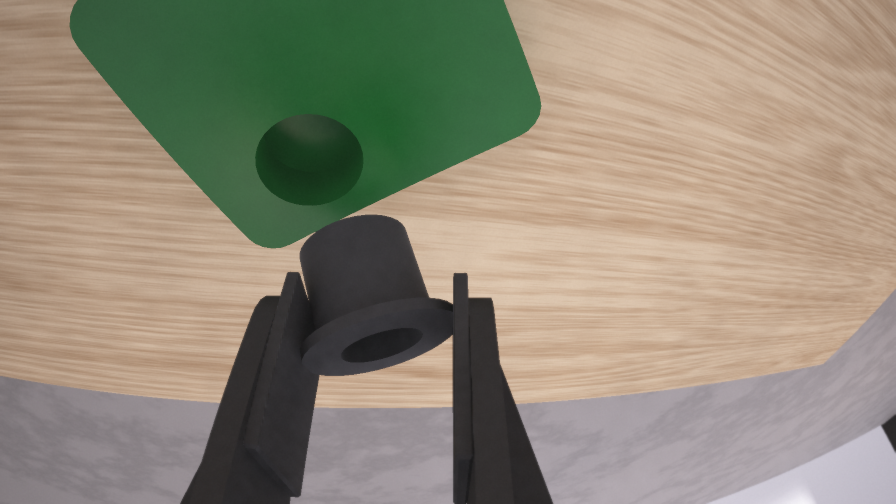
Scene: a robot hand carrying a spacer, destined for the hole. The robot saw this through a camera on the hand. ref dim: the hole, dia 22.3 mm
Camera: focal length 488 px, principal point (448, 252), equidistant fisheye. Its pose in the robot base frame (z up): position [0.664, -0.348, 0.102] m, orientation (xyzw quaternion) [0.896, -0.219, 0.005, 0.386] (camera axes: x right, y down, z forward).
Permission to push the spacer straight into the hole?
Not yet. Tilt the spacer's tail end 12 degrees to the left and 16 degrees toward the viewer, pivoting on its leading end. Shift the spacer 9 mm to the left and 11 mm toward the viewer. Then slide it straight in.
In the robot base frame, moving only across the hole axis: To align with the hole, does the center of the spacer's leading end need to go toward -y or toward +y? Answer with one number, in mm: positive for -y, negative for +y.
-15
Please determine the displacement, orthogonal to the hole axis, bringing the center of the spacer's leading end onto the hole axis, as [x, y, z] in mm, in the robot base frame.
[-1.5, 14.6, 0.0]
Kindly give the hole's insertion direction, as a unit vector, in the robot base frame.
[0.00, 0.00, -1.00]
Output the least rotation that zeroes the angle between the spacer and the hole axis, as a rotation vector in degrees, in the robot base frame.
[-19, -2, 0]
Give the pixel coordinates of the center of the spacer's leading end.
(353, 247)
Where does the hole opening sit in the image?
(309, 162)
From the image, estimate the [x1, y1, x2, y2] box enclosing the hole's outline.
[255, 114, 363, 205]
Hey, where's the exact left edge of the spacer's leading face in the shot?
(299, 257)
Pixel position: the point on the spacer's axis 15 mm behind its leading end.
(372, 315)
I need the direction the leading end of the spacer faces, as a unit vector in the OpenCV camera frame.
[-0.32, -0.84, 0.44]
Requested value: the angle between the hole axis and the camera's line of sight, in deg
33 degrees
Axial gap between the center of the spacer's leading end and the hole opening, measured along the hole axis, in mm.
13 mm
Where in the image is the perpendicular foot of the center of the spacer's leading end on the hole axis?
(306, 201)
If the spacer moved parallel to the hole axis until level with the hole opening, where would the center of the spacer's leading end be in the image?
(351, 206)
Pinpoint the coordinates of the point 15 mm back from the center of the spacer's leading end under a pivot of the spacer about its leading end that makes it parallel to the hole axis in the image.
(357, 305)
